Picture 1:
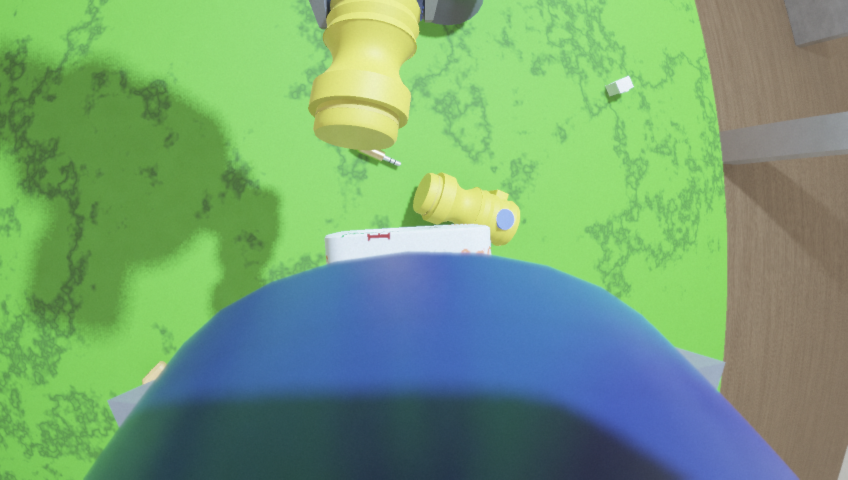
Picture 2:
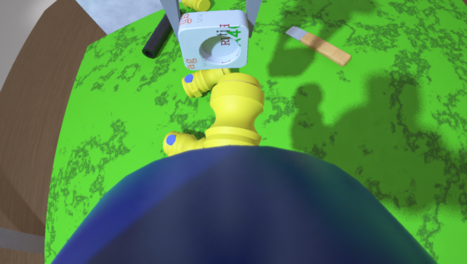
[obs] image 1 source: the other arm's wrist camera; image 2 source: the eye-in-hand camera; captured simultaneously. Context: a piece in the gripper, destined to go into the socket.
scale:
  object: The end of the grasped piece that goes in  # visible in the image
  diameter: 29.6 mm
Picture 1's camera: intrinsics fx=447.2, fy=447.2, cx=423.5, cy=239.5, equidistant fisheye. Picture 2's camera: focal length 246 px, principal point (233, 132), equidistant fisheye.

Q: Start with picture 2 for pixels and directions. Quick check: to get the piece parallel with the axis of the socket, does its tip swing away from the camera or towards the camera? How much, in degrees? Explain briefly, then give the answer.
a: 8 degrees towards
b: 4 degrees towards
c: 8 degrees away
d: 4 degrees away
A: If it were straight, the piece would be seen about 52° from end-on
It's seen about 60° from end-on
Its rear end leans 60 - 52 = 8° away from the camera, so its tip points towards the camera
Answer: c
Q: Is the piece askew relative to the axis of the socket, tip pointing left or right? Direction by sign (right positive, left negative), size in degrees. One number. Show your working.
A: Tip at (239, 83)
30 mm back along its center line: (234, 124)
If it were straight, that would be at (242, 122)
The difference has a component of 8.0 px left
At about 1.59 px/mm, that's 8.0 / 1.59 = 5.0 mm
Its rear end leans asin(5.0 / 30) = 10° that way, so its tip points right
Answer: 10
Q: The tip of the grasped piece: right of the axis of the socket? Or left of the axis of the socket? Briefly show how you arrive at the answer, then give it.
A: Tip at (239, 83), socket at (219, 51)
Gap along the axis ≈ 32.4 mm
Pushed straight in, it lands at (236, 50)
Its miss has a component of 16.6 px right
Scale that way ≈ 1.32 px/mm
Offset = 16.6 / 1.32 = 12.6 mm
Answer: right
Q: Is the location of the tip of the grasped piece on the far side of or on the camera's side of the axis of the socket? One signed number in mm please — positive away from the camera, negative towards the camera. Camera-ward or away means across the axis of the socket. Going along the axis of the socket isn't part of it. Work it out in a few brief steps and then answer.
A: Picture 2: tip at (239, 83), socket at (219, 51)
Picture 1: tip at (354, 138), socket at (395, 229)
Let g be the gap along the axis, d the offset away from picture 2's camera, and s the offset to the right in picture 2
s ≈ 12.6 mm
In picture 2 it looks 22.6 mm out along the axis: 0.7 g + 0.71 d - 0.03 s = 22.6
In picture 1 it looks 32.4 mm out along the axis: 1.0 g + 0.03 d = 32.4
Solving: g = 32.4 mm, d = 0.4 mm
Answer: 0.4
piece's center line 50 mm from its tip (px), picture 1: (374, 17)
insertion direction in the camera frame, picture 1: [0.06, 1.00, 0.06]
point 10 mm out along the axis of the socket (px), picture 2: (220, 60)
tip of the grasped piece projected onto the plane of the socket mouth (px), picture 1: (359, 231)
